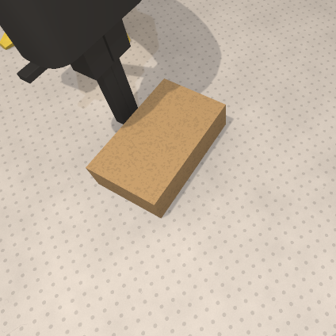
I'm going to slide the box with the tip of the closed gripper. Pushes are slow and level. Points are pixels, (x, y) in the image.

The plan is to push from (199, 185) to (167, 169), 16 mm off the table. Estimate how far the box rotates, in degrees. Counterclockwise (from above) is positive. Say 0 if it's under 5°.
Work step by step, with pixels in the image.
In the image, it goes mostly left.
The center of mass is at (162, 143).
The push's line passes below the center of mass.
Pushing left, below the center of mass, turns it clockwise.
Answer: -8
